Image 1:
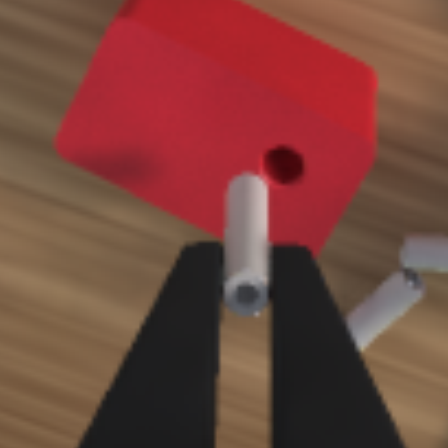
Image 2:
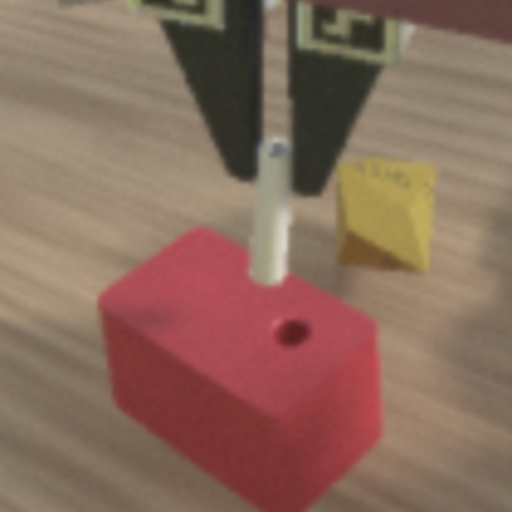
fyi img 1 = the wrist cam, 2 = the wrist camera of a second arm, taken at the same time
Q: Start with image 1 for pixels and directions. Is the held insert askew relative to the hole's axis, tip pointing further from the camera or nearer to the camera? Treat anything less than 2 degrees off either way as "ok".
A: Further
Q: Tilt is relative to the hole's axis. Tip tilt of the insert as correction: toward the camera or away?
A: As correction, the tip should be tilted 7° toward the camera.
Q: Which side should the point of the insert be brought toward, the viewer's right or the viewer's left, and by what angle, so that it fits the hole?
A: The viewer's right, 6°
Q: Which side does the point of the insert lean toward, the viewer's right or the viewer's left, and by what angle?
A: The viewer's left, 6°
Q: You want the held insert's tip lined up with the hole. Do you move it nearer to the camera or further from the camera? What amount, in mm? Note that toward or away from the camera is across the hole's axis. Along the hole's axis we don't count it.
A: Further, 1 mm
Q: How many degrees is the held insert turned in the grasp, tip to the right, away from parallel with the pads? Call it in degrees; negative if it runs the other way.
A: 0
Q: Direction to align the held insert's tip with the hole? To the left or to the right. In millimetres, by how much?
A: Right, 5 mm
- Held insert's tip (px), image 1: [247, 193]
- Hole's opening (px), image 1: [282, 167]
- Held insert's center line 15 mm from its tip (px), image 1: [246, 243]
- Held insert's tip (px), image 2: [266, 273]
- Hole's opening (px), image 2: [290, 330]
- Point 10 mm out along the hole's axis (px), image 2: [287, 289]
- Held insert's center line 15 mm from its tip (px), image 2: [272, 206]
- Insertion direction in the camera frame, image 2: [0.08, 0.91, 0.42]
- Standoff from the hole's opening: 11 mm
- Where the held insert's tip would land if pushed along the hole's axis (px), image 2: [271, 320]
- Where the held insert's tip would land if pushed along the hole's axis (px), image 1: [255, 155]
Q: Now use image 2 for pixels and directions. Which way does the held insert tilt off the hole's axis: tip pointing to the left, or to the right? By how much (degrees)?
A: Left, 9 degrees
